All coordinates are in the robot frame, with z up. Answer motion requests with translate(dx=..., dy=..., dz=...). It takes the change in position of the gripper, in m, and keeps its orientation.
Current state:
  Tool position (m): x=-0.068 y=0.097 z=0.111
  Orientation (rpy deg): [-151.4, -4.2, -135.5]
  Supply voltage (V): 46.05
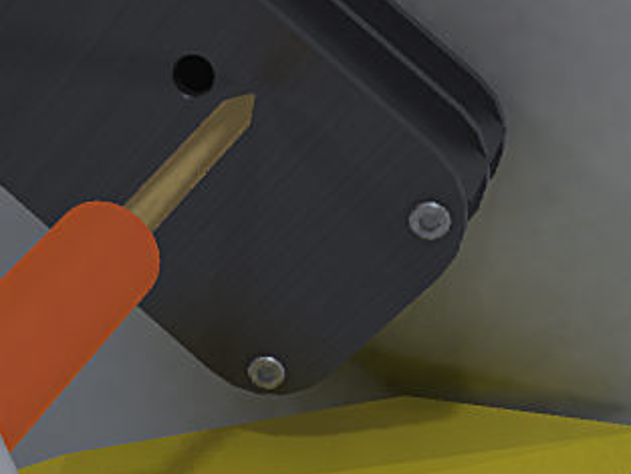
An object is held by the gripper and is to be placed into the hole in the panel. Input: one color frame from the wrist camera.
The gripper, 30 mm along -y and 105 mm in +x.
translate(dx=0.105, dy=-0.030, dz=0.000)
